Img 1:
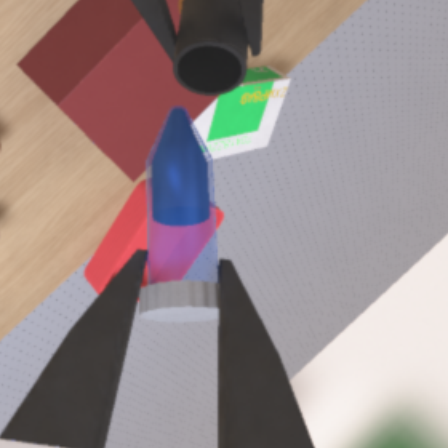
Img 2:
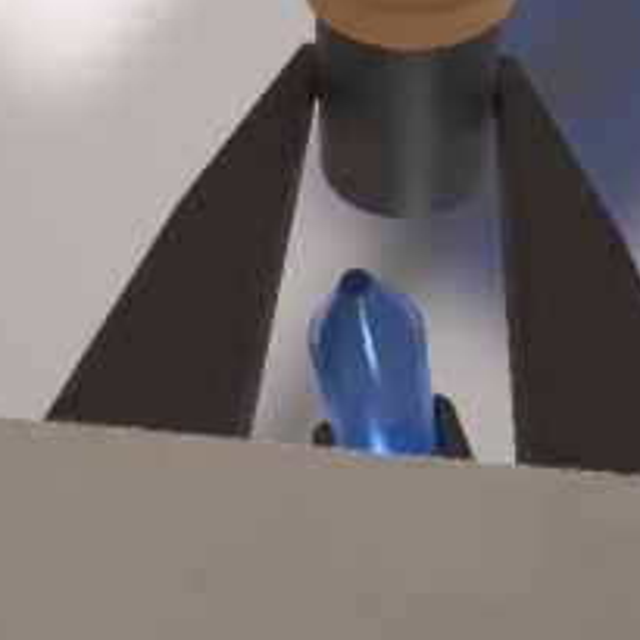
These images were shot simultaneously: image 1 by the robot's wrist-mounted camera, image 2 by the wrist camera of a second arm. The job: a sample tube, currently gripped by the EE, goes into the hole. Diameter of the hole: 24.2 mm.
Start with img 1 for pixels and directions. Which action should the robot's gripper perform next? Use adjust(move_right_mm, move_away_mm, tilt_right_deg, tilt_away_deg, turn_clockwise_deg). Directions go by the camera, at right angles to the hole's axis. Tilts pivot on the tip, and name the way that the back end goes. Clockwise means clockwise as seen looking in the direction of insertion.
adjust(9.7, 3.9, -8, -8, 0)
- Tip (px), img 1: [177, 109]
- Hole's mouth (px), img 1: [209, 70]
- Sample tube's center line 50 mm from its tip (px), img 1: [182, 245]
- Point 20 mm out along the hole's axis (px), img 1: [204, 112]
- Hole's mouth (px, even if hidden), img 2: [403, 157]
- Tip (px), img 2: [355, 281]
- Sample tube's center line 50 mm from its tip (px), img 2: [379, 402]
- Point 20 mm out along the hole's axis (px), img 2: [401, 240]
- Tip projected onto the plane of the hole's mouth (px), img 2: [354, 186]
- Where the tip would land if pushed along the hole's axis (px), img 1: [184, 60]
